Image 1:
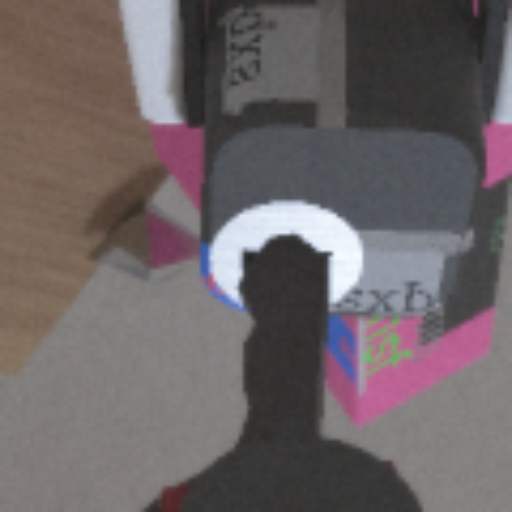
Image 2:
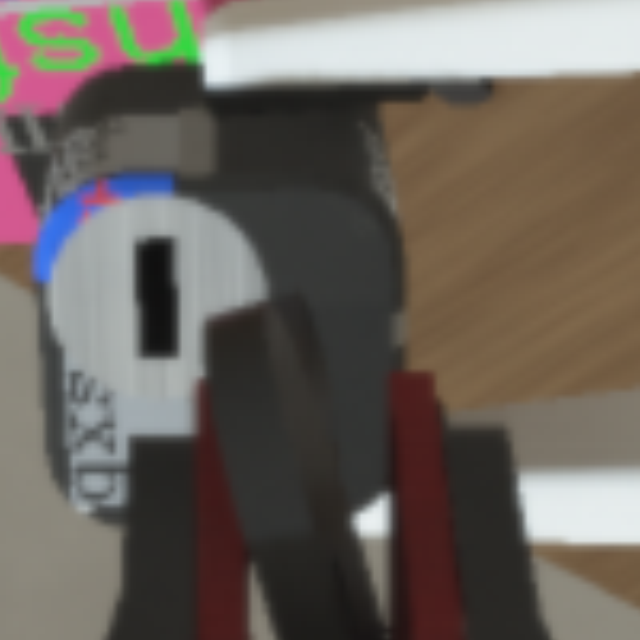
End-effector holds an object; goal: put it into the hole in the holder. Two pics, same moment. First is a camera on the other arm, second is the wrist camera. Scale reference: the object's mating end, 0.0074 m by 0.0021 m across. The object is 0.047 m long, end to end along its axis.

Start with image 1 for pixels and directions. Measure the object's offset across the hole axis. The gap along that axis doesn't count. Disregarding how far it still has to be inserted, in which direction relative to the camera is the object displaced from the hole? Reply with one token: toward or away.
toward

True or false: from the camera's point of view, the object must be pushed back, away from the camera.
True

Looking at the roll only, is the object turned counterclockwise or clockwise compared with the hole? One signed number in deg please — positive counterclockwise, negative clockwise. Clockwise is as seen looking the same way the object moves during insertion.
16.2

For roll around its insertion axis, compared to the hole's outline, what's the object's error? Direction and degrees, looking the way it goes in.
Counterclockwise 16.2°

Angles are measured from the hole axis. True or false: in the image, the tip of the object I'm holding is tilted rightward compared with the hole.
True

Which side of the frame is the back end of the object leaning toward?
Left

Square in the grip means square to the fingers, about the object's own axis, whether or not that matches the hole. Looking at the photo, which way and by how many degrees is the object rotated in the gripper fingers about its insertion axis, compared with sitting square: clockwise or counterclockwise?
counterclockwise, 16.2°

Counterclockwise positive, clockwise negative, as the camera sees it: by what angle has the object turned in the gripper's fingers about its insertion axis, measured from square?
16.2°

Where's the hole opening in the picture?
[286, 260]

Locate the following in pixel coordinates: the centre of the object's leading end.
[285, 244]

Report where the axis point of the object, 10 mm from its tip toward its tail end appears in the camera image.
[278, 337]

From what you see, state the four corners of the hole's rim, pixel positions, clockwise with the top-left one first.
[242, 248], [332, 251], [329, 273], [241, 270]

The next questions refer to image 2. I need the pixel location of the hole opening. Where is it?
[156, 298]

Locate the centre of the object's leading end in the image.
[295, 324]

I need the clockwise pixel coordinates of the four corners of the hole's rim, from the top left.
[132, 238], [175, 237], [180, 356], [138, 357]

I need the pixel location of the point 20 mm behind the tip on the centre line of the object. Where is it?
[302, 439]

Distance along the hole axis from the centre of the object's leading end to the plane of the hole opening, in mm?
7 mm

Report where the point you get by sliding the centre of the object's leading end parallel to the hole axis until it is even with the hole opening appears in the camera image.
[292, 284]

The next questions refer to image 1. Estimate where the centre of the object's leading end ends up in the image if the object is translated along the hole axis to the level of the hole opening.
[285, 185]
